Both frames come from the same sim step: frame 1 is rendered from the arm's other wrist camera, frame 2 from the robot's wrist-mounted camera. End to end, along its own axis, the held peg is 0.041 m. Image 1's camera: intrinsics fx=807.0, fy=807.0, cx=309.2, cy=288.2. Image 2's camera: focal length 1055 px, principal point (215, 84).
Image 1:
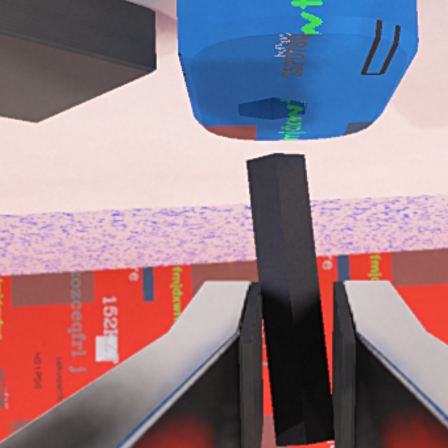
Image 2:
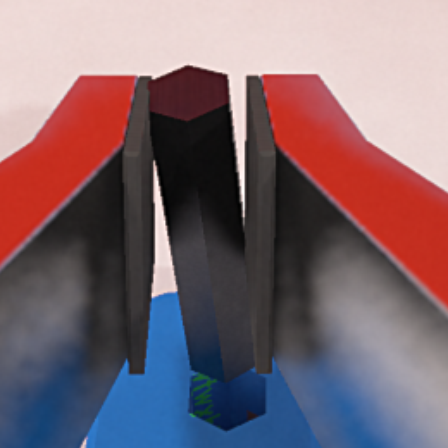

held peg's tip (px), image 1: (275, 161)
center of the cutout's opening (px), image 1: (272, 109)
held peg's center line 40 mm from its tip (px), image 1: (305, 431)
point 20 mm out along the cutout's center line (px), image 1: (277, 242)
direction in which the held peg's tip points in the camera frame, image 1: [-0.11, -0.99, 0.08]
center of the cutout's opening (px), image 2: (227, 394)
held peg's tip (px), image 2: (224, 351)
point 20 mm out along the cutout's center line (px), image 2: (223, 286)
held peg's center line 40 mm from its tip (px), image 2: (189, 102)
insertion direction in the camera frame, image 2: [0.03, 0.82, 0.57]
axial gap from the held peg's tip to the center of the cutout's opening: 7.7 mm
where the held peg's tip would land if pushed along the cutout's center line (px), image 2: (225, 391)
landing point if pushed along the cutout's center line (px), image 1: (273, 110)
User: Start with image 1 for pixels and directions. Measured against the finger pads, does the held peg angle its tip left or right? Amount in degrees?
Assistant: left, 6 degrees
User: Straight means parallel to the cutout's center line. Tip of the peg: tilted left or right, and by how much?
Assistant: Left by 4°
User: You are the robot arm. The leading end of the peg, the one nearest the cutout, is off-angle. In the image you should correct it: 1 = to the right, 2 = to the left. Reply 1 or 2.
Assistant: 1
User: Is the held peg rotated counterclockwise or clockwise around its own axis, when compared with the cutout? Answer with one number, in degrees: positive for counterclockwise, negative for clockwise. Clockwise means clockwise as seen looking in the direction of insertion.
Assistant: 3
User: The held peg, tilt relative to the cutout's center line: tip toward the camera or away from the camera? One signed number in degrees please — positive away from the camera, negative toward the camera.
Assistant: 1
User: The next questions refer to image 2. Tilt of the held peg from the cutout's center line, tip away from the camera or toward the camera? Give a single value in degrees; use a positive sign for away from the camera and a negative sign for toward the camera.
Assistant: 1
